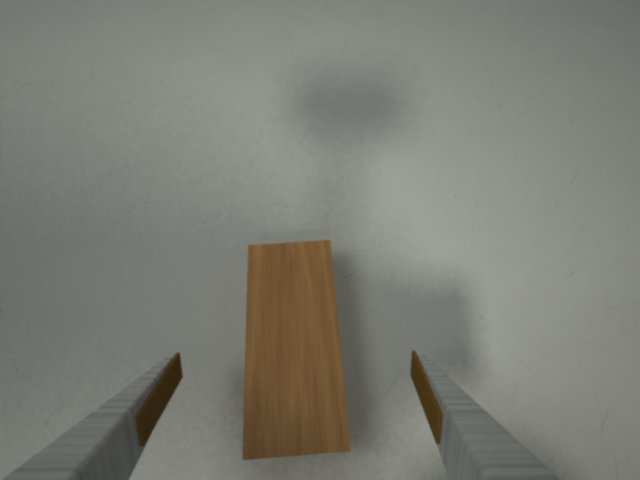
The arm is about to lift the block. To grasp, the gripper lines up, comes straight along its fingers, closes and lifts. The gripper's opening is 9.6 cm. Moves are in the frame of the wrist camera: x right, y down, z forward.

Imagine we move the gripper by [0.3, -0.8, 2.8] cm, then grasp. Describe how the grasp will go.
It's held firmly, and lifts cleanly.

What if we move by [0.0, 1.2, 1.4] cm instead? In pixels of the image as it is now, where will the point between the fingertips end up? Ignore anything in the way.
[298, 380]

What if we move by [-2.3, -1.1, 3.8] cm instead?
[257, 317]

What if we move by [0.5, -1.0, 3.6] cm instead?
[309, 321]
